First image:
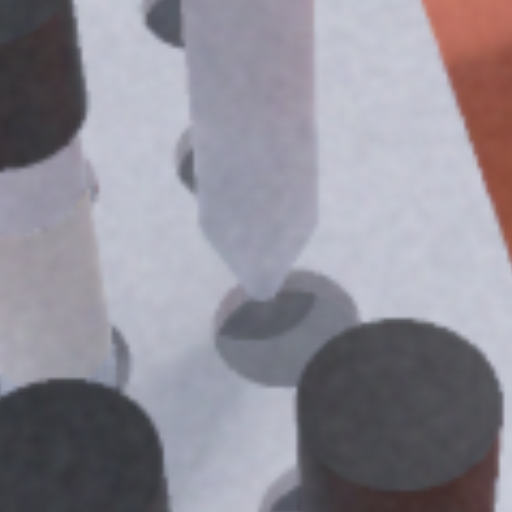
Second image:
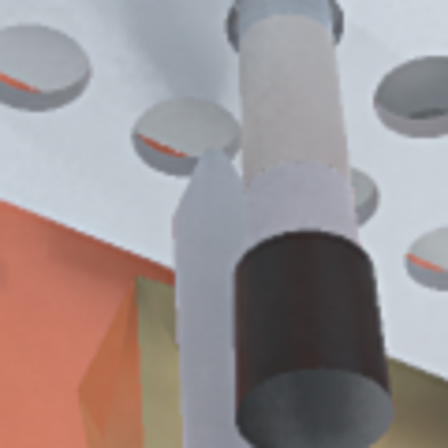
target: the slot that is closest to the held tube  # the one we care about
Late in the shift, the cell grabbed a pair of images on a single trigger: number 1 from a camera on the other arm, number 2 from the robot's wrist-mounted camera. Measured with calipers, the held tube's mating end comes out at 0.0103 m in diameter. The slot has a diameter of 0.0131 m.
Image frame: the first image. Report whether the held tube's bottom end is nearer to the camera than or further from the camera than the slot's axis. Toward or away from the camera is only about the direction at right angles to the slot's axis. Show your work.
The first image: tip at [262, 290], slot at [286, 326]
The second image: tip at [212, 154], slot at [186, 138]
Let g be the gap along the axis, d the offset away from the first image's camera, and s the offset to the right in the first image
s ≈ -1.9 mm
In the first image it looks 3.3 mm out along the axis: 0.59 g + 0.81 d + 0.01 s = 3.3
In the second image it looks 3.0 mm across the axis (right is positive): 0.77 d - 0.64 s = 3.0
Solving: g = 2.4 mm, d = 2.3 mm
=> further

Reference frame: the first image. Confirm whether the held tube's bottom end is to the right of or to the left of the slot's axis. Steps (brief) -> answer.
Tip at [262, 290], slot at [286, 326]
Gap along the axis ≈ 2.5 mm
Pushed straight in, it lands at [263, 306]
Its miss has a component of 21.8 px to the left
Scale that way ≈ 11.31 px/mm
Offset = 21.8 / 11.31 = 1.9 mm
=> left

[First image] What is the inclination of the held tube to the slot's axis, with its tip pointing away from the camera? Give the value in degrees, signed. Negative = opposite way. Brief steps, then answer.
If it were straight, the held tube would be seen about 37° from end-on
It's seen about 43° from end-on
Its back end leans 43 - 37 = 6° further from the camera, so its tip points nearer to the camera
=> -6
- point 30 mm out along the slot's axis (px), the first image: [275, 97]
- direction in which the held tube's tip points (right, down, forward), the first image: [0.03, 0.71, 0.70]
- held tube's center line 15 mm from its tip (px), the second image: [222, 264]
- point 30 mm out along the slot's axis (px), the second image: [181, 362]
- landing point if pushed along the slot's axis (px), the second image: [212, 138]
